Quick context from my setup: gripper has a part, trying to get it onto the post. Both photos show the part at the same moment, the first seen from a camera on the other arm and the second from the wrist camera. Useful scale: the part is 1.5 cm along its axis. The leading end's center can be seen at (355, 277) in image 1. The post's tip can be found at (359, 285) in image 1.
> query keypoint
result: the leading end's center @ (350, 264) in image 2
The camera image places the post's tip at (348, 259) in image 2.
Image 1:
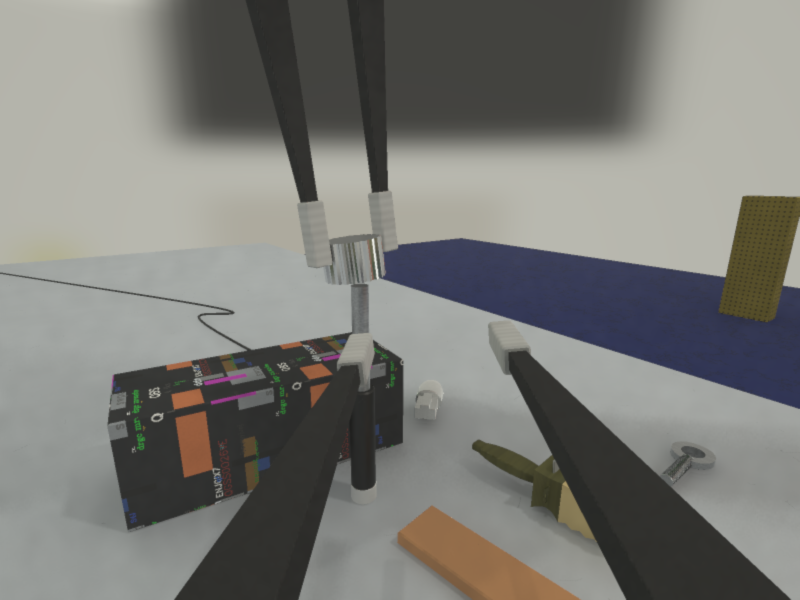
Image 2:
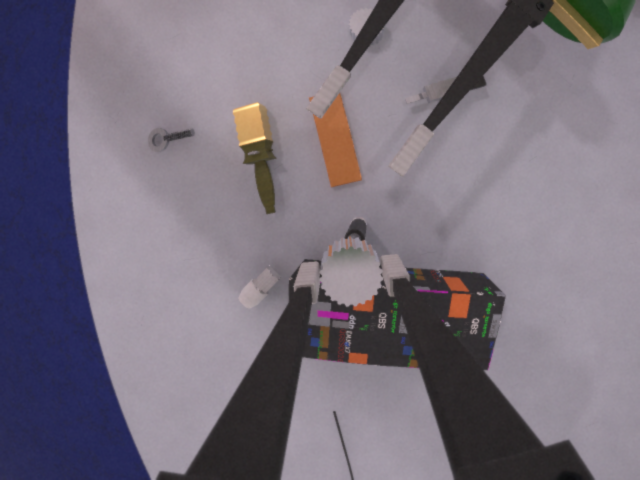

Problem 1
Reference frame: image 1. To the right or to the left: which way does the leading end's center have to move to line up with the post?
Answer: right

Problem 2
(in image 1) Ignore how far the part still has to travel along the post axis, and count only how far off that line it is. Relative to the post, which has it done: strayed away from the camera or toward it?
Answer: away

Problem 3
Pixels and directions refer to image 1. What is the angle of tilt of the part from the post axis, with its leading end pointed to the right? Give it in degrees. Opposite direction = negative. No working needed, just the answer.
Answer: 7

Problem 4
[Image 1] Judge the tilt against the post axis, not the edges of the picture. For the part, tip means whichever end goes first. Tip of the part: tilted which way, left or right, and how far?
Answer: 7° to the right

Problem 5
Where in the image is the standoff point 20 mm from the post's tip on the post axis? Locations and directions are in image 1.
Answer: (358, 232)

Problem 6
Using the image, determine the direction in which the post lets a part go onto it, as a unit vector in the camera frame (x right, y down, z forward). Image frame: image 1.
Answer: [0.00, 0.96, 0.27]

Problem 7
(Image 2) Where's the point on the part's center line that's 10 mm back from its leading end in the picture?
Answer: (350, 273)

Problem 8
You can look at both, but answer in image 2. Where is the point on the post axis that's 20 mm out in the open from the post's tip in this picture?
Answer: (344, 273)

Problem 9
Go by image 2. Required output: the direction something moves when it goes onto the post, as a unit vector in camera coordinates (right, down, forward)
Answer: [0.15, -0.19, 0.97]

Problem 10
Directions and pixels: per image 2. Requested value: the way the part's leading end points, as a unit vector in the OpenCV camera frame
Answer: [0.05, -0.25, 0.97]

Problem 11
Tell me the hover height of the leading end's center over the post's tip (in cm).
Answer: 0.30

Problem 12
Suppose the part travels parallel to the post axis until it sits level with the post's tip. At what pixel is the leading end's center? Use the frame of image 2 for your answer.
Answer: (350, 262)

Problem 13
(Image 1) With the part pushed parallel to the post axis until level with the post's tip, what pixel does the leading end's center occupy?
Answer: (355, 284)

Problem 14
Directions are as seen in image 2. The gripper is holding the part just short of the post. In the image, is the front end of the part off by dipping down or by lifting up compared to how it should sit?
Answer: up

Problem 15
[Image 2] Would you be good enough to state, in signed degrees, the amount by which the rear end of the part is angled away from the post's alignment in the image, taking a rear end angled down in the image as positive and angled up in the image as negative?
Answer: +3°

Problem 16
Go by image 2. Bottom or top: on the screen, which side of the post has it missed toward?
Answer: bottom

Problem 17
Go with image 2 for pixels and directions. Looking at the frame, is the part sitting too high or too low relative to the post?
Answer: Too low
